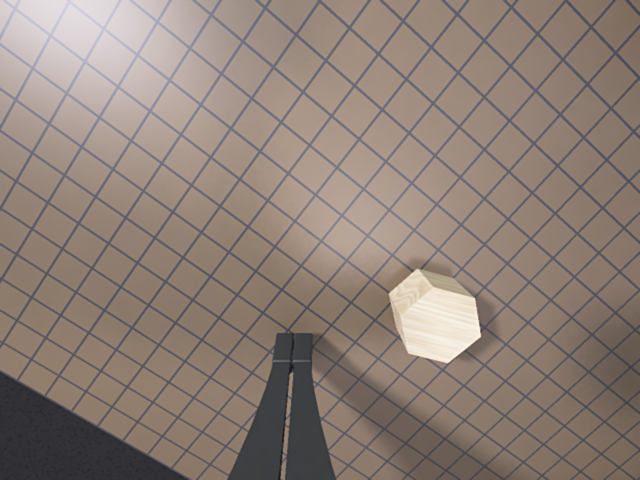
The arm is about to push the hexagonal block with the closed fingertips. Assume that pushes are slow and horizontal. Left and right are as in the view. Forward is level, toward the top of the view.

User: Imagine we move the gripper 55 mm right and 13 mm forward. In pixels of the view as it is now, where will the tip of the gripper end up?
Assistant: (406, 313)

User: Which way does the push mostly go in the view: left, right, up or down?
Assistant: right

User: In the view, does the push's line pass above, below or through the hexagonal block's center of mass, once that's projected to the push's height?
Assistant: Through it

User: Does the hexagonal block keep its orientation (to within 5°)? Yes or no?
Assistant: Yes
